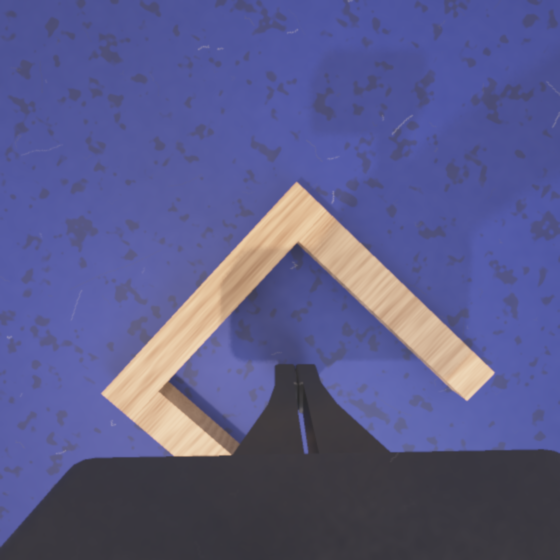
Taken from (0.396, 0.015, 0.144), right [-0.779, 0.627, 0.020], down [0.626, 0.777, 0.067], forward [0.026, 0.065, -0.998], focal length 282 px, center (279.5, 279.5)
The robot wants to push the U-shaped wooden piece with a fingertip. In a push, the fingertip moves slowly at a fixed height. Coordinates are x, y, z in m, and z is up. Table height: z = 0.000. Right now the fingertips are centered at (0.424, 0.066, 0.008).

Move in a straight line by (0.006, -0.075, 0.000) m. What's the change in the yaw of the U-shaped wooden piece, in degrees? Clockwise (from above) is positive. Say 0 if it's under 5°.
0

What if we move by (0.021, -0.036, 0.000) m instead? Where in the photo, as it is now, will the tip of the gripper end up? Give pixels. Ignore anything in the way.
(216, 348)
